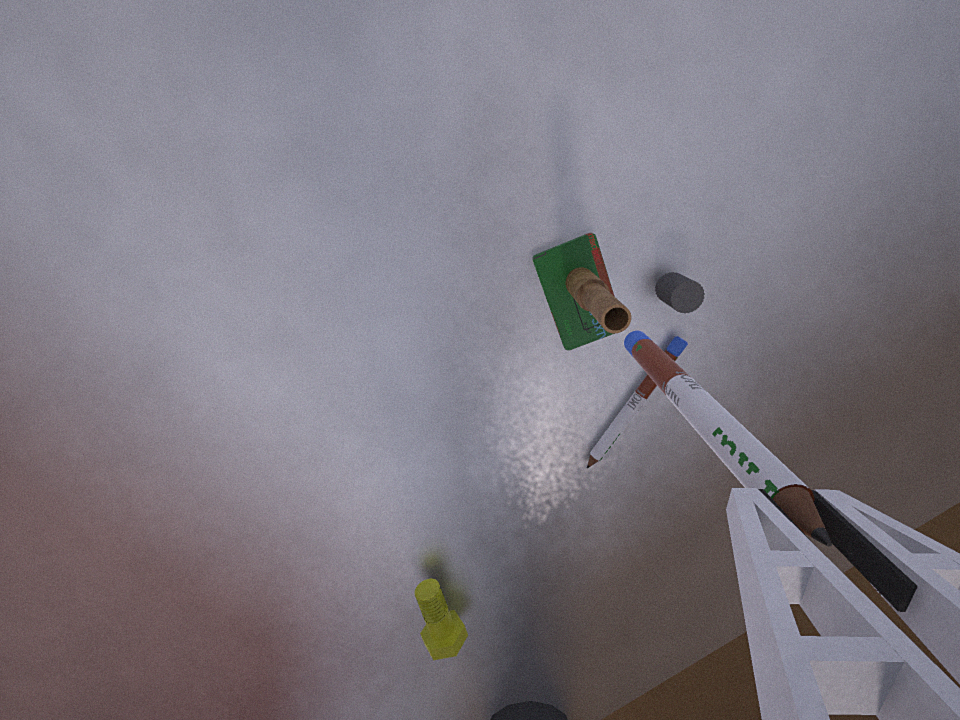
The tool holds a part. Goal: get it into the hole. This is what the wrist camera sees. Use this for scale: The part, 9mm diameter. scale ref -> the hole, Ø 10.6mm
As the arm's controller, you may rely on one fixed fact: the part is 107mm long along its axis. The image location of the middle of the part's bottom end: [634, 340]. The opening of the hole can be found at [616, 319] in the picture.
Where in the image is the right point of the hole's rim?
[628, 319]
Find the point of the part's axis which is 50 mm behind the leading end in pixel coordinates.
[689, 398]
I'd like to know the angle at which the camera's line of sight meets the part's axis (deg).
26.2 deg
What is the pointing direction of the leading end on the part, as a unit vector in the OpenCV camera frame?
[0.00, -0.36, 0.93]
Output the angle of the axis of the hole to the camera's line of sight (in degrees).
23.0 deg
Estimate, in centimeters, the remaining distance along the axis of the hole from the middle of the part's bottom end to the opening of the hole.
2.86 cm
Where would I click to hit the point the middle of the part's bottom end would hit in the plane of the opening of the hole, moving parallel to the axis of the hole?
[614, 319]
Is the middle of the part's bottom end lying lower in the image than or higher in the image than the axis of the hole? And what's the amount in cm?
lower, 0.02 cm
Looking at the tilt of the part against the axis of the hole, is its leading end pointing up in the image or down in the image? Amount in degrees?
0.0 deg
